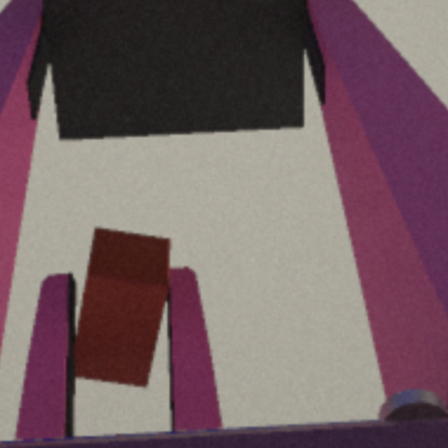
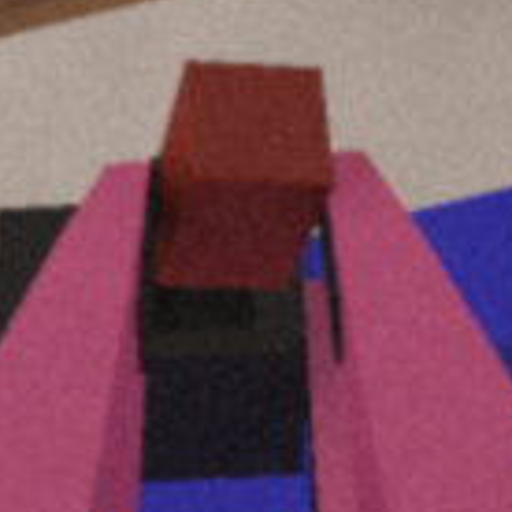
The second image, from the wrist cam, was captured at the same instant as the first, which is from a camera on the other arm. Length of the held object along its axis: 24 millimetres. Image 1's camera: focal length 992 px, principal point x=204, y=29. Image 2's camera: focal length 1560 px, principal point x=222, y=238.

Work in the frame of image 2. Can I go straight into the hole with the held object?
No. Tilt the held object's tail end 13° left, pivoting on its tip. Move the held object 3.3 mm left and 8.6 mm farther from the camera. Then guide it straight in.
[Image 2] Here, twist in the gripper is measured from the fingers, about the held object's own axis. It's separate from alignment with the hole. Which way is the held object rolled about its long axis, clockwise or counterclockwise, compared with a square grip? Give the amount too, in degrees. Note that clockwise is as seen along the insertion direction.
counterclockwise, 2°
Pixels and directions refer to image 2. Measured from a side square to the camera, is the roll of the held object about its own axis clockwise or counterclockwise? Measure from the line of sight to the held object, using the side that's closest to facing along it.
counterclockwise
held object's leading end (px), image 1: x=130, y=255
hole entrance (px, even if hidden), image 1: x=143, y=104
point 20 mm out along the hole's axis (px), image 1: x=150, y=198
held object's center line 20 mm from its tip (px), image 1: x=113, y=341
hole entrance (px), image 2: x=195, y=278
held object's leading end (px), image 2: x=217, y=232
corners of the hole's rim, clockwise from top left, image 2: x=137, y=230, x=251, y=225, x=255, y=327, x=138, y=332
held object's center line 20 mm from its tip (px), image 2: x=252, y=139
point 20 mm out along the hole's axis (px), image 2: x=185, y=200
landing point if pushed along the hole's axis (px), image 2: x=227, y=333
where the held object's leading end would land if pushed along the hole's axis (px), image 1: x=119, y=129
